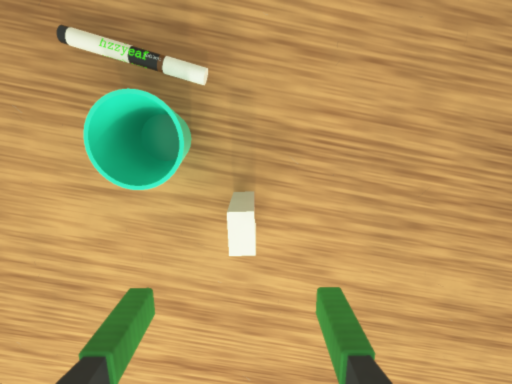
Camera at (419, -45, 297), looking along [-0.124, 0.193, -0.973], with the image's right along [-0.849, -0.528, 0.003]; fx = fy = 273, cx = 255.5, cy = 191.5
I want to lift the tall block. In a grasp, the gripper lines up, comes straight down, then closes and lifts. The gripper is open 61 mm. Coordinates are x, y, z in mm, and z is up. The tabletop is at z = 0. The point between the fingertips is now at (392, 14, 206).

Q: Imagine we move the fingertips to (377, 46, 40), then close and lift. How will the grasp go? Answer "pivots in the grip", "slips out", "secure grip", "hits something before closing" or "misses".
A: secure grip

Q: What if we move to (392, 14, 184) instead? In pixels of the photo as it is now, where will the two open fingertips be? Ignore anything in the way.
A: (171, 272) and (305, 272)

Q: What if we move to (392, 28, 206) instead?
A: (137, 329) and (294, 328)

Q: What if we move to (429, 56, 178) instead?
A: (67, 296) and (192, 295)

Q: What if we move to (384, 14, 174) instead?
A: (191, 269) and (315, 268)

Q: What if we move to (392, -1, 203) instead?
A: (174, 267) and (336, 267)
